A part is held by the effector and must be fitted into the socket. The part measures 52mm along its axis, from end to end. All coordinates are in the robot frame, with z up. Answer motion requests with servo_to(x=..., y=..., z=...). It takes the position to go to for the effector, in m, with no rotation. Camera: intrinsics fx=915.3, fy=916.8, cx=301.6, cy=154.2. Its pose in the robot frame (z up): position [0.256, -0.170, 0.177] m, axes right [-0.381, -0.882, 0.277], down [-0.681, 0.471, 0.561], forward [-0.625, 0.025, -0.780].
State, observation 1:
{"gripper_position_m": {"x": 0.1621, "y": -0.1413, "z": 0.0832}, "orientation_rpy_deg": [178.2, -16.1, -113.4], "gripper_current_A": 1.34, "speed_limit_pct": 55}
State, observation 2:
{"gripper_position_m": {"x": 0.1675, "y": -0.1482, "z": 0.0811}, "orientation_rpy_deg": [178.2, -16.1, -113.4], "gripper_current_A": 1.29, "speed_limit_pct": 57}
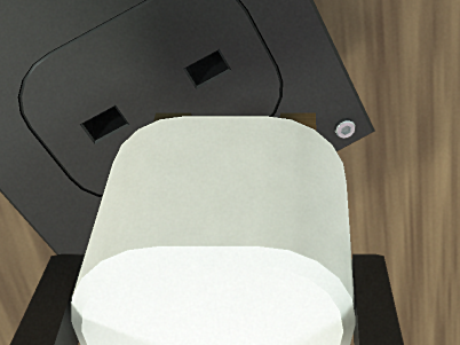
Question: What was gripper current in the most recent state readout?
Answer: 1.29 A
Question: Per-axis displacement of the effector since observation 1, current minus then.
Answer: {"x": 0.0054, "y": -0.0069, "z": -0.0021}
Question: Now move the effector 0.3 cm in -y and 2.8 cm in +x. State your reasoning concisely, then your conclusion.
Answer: Now at {"x": 0.1675, "y": -0.1482, "z": 0.0811}
Move by {"x": 0.0280, "y": -0.0030, "z": 0.0000}
x: 0.1675 + 0.0280 = 0.1955
y: -0.1482 - 0.0030 = -0.1512
z: 0.0811 + 0.0000 = 0.0811
So: servo_to(x=0.1955, y=-0.1512, z=0.0811)
